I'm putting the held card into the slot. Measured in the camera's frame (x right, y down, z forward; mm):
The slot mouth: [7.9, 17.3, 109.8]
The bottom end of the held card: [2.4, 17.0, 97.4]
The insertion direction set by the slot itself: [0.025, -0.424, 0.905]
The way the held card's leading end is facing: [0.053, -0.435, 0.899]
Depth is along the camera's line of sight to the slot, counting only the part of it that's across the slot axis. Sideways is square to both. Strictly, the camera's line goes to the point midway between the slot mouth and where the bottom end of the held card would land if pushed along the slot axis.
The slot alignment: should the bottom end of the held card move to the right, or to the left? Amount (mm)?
5 mm right
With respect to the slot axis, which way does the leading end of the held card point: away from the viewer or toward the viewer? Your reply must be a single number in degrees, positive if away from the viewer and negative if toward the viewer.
-0.6
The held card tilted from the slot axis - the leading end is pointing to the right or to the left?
Right
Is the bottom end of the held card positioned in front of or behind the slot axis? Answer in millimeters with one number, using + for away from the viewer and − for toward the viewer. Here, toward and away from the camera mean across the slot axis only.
-6
